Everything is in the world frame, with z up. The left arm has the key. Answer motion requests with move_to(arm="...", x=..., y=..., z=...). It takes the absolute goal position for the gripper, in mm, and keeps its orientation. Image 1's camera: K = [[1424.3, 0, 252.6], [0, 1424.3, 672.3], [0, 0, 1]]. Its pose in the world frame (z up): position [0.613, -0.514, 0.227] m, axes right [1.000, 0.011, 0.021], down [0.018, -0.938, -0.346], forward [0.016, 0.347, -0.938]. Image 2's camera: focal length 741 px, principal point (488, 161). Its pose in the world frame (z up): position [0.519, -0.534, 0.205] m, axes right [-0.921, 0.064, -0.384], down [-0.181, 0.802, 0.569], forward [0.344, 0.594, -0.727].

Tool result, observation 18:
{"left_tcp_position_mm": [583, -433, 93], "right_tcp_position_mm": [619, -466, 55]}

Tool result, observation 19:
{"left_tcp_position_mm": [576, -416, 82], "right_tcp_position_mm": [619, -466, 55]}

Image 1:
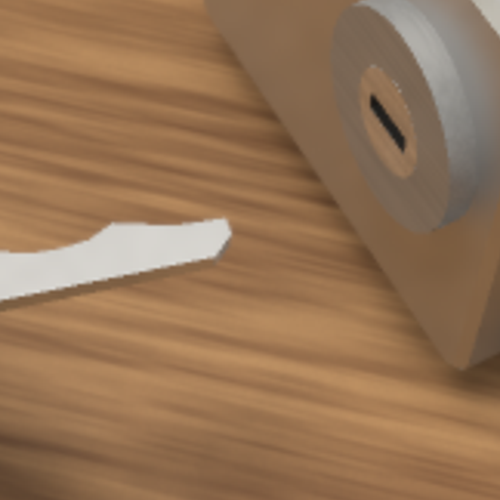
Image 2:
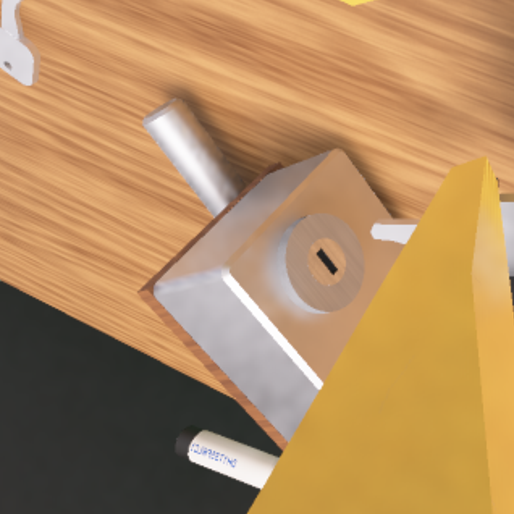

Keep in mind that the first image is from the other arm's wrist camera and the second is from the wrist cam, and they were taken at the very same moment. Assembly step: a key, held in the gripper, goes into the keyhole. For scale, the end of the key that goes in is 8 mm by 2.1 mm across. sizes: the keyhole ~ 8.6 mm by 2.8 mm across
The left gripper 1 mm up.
move_to(arm="left", x=576, y=-416, z=83)
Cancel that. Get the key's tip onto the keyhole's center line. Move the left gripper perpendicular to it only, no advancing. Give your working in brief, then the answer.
Now at [576, -416, 82]
Move by [-3, 5, -1]
x: 576 - 3 = 573
y: -416 + 5 = -411
z: 82 - 1 = 81
So: move_to(arm="left", x=573, y=-411, z=81)
